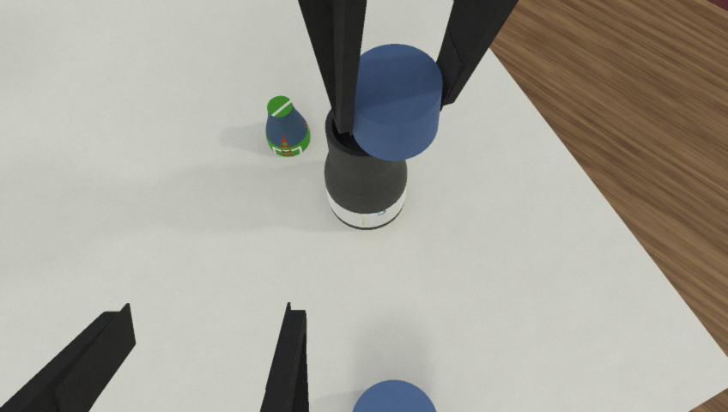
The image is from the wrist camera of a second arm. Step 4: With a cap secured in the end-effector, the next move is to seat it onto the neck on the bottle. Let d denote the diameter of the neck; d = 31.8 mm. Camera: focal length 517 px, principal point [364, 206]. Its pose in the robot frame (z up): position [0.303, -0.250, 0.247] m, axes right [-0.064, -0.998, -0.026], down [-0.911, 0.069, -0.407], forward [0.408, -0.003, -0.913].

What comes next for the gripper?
Swing the cap's top 3° right, pivoting on its bottom. Move the cap 1.29 cm left. Then push it straight on.
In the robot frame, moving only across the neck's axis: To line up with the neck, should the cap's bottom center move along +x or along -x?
+x
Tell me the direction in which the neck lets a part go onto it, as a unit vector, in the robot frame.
[0.00, 0.00, -1.00]
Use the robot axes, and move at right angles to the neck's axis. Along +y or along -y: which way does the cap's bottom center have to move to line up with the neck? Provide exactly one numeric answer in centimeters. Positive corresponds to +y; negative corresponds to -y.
1.28
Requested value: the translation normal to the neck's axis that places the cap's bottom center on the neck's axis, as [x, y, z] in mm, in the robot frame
[1.3, 12.8, 0.0]
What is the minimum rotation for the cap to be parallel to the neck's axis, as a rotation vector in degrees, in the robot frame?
[3, 1, 0]
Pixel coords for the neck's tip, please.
[363, 124]
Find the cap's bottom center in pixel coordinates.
[394, 123]
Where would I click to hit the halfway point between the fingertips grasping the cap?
[391, 108]
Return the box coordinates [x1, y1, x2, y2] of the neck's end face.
[326, 93, 400, 156]
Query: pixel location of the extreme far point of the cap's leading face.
[394, 87]
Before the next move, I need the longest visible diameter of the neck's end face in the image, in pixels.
74 px
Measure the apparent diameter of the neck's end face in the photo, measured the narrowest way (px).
63 px
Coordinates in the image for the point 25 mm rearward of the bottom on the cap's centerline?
[393, 85]
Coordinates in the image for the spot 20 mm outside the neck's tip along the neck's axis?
[361, 94]
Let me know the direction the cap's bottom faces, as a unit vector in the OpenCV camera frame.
[0.08, 0.39, 0.92]
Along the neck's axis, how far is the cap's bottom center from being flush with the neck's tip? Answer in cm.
0.11 cm
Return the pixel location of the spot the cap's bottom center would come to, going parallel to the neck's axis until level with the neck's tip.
[394, 124]
